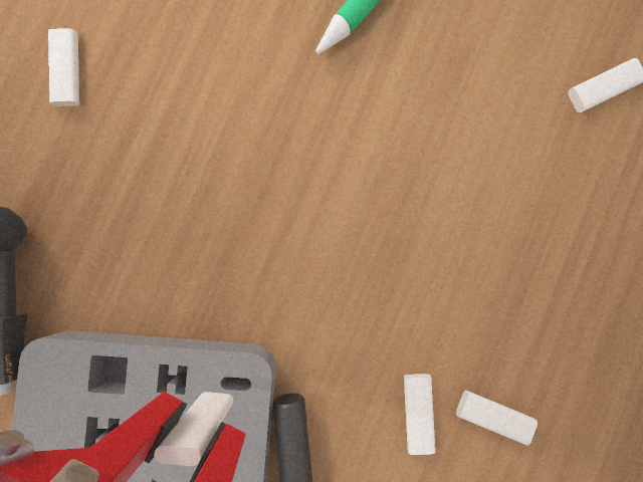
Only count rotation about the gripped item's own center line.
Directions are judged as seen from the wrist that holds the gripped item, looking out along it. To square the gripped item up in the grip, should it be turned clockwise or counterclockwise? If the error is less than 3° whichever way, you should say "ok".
Clockwise
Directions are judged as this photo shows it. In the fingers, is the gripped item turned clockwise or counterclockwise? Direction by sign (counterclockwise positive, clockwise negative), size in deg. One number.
21.7
